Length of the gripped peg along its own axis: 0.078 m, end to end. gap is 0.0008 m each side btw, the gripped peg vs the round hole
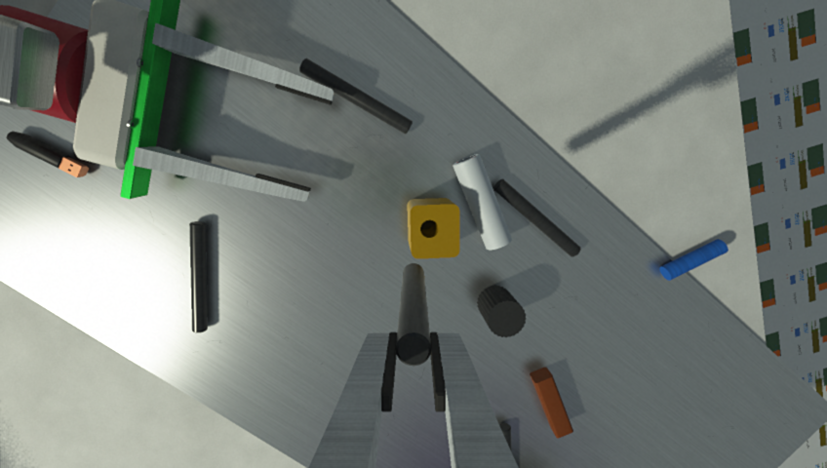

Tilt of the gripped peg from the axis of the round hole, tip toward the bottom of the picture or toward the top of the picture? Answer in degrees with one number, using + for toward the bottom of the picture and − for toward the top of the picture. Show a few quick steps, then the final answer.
Tip at (413, 273)
50 mm back along its center line: (413, 312)
If it were straight, that would be at (423, 316)
The difference has a component of 3.7 px toward the top of the picture
At about 2.71 px/mm, that's 3.7 / 2.71 = 1.4 mm
Its back end leans asin(1.4 / 50) = 2° that way, so its tip points toward the bottom of the picture
=> 2
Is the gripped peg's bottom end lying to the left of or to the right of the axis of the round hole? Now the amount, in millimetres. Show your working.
Tip at (413, 273), round hole at (429, 229)
Gap along the axis ≈ 69.2 mm
Pushed straight in, it lands at (406, 240)
Its miss has a component of 23.4 px to the left
Scale that way ≈ 1.57 px/mm
Offset = 23.4 / 1.57 = 14.9 mm
=> Left, 14.9 mm
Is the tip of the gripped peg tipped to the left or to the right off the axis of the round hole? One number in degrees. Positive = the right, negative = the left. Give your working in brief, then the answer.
Tip at (413, 273)
50 mm back along its center line: (413, 312)
If it were straight, that would be at (423, 316)
The difference has a component of 9.8 px to the left
At about 2.88 px/mm, that's 9.8 / 2.88 = 3.4 mm
Its back end leans asin(3.4 / 50) = 4° that way, so its tip points to the right
=> 4
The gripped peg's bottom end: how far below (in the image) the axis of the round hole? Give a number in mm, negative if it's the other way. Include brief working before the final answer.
Tip at (413, 273), round hole at (429, 229)
Gap along the axis ≈ 69.2 mm
Pushed straight in, it lands at (406, 240)
Its miss has a component of 11.1 px toward the bottom of the picture
Scale that way ≈ 1.54 px/mm
Offset = 11.1 / 1.54 = 7.2 mm
=> 7.2
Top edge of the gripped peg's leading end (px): (413, 264)
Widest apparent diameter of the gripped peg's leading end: 18 px
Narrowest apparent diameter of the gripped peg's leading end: 17 px
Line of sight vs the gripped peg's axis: 16°
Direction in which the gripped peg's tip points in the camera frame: [0.00, -0.18, 0.98]
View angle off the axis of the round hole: 13°
